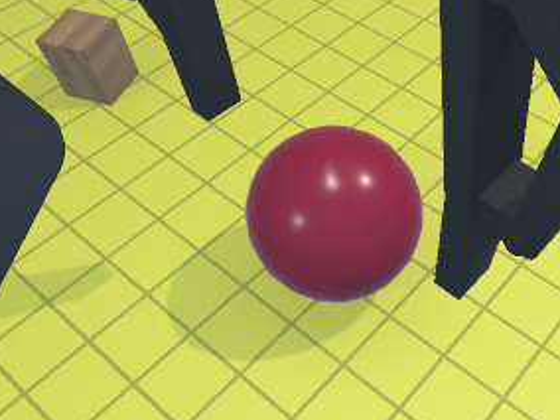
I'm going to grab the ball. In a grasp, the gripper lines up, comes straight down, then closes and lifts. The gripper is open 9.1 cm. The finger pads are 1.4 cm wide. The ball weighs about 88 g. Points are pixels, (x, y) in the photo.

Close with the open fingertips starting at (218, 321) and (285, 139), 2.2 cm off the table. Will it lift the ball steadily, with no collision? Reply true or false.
false
